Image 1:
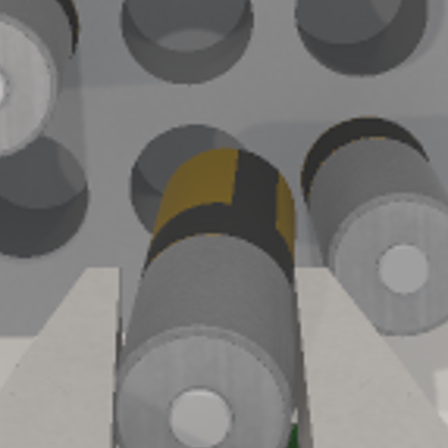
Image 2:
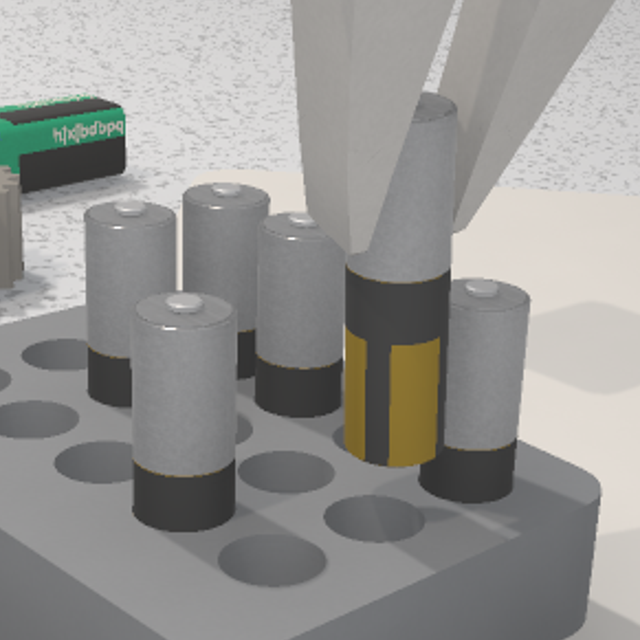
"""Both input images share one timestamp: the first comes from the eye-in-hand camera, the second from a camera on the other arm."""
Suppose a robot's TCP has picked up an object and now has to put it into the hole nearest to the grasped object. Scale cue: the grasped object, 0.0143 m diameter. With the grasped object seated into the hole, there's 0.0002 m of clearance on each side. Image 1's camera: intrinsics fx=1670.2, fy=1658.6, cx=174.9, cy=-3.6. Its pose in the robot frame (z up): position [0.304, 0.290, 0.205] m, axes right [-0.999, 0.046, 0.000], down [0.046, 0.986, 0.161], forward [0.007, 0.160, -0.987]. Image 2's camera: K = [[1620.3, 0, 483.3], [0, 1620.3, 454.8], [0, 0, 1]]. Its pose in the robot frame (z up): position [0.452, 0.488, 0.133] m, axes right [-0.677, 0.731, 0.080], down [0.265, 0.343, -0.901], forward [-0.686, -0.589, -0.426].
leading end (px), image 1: [227, 211]
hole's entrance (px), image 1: [194, 187]
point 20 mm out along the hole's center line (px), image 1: [197, 241]
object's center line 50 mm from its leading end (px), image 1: [200, 414]
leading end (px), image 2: [394, 444]
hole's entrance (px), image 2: [374, 518]
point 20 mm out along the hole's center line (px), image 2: [381, 391]
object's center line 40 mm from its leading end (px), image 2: [400, 178]
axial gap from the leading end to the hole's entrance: 11 mm
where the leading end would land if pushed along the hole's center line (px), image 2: [390, 510]
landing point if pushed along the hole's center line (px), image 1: [224, 184]
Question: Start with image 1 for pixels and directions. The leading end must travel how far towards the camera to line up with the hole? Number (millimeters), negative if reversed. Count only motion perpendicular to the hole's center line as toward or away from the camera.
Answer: 0
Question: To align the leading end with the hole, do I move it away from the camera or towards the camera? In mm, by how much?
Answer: 0 mm
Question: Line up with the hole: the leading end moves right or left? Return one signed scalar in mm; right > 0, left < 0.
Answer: -3
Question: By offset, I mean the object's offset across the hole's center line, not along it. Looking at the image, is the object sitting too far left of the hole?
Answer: No
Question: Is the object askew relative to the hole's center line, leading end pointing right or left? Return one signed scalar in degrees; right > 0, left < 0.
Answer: 4
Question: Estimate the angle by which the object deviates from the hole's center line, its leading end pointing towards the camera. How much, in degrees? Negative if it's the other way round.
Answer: 1
